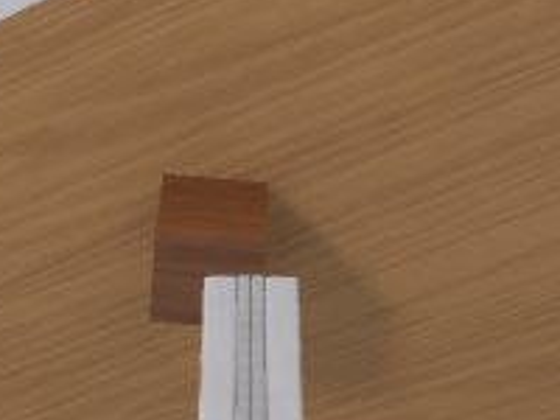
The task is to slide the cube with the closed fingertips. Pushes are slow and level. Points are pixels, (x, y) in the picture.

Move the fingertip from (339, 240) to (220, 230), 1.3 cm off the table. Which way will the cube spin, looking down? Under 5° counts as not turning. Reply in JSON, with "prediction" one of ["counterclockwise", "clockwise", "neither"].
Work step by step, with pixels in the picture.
In the picture, it goes mostly left.
The center of mass is at (209, 250).
The push's line passes above the center of mass.
Pushing left, above the center of mass, turns it counterclockwise.
Answer: {"prediction": "counterclockwise"}
